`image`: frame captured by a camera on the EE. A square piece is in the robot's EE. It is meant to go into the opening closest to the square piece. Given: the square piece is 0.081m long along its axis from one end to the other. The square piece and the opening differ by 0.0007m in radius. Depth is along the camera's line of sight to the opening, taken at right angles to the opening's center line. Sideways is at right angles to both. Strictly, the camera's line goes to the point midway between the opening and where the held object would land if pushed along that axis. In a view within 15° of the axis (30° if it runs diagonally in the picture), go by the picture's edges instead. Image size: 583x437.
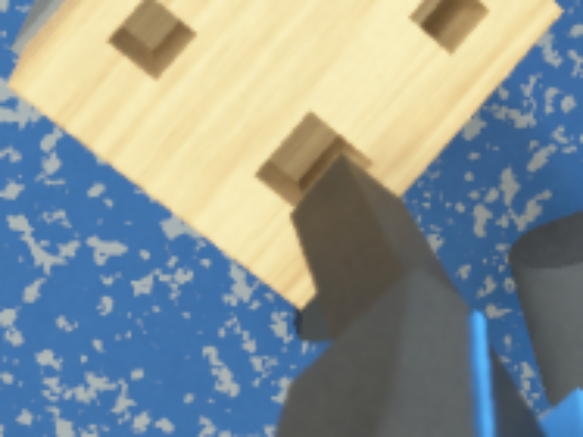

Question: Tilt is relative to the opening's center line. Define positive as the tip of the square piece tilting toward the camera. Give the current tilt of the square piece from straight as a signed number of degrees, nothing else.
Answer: 2.1
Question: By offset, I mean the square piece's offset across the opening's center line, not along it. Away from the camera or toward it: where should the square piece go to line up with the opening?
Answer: Toward it
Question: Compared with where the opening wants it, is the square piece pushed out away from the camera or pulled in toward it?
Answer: Pushed out
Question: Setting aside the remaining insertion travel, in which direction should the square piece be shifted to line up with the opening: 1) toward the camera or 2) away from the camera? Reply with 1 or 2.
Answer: 1
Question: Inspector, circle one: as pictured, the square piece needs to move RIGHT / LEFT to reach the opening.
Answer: Left
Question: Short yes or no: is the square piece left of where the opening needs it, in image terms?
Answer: No
